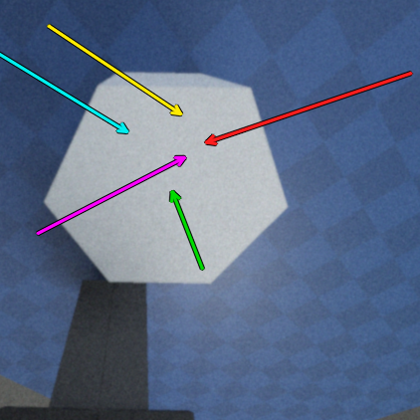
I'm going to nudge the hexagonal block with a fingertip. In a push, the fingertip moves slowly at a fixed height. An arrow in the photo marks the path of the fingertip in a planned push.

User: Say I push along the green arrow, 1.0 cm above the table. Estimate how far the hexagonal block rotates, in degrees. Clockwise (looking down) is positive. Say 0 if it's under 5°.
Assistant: 0
